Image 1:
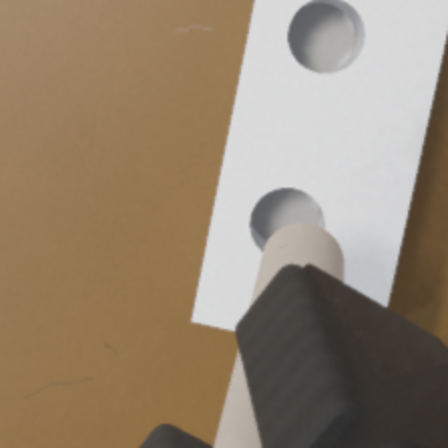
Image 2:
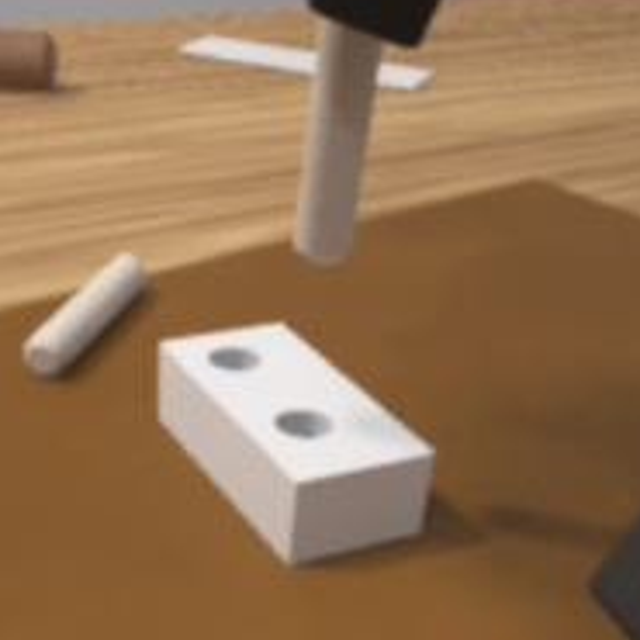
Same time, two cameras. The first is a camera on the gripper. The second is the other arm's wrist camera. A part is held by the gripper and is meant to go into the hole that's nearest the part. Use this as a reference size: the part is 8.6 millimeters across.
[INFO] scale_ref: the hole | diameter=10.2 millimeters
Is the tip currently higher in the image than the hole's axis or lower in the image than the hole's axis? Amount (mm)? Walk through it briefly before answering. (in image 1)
Tip at (303, 257), hole at (287, 224)
Gap along the axis ≈ 28.5 mm
Pushed straight in, it lands at (291, 218)
Its miss has a component of 6.4 px up in the image
Scale that way ≈ 7.3 px/mm
Offset = 6.4 / 7.3 = 0.9 mm
=> Higher, 0.9 mm
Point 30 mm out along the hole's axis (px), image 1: (297, 268)
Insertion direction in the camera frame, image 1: [0.15, -0.08, 0.99]
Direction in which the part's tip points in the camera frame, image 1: [0.24, -0.23, 0.94]
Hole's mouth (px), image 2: (304, 423)
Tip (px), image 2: (321, 252)
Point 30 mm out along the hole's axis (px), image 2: (322, 245)
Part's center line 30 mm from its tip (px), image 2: (349, 47)
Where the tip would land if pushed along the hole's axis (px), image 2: (303, 420)
